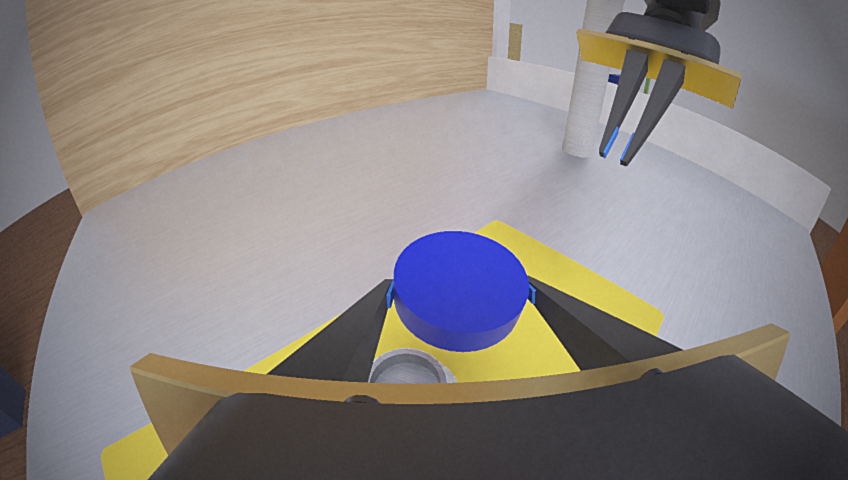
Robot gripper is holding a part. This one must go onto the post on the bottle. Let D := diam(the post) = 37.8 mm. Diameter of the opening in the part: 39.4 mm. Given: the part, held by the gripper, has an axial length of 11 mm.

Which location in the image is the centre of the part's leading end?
(458, 296)
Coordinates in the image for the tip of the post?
(404, 383)
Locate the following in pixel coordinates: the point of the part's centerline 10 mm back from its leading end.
(462, 277)
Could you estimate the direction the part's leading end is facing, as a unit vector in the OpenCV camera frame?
[-0.06, 0.75, 0.66]
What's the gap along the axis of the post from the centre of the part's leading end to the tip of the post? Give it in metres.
0.0458 m
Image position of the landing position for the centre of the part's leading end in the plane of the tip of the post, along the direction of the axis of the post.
(452, 360)
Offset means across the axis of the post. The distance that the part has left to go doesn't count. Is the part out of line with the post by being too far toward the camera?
No
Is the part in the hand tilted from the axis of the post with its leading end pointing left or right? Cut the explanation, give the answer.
Left
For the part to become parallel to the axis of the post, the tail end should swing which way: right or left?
Left
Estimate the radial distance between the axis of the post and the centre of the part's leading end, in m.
0.0241
